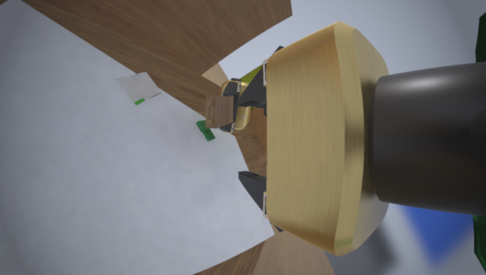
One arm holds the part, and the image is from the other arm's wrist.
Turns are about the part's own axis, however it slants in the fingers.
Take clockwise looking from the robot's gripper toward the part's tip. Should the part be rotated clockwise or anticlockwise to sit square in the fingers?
Anticlockwise
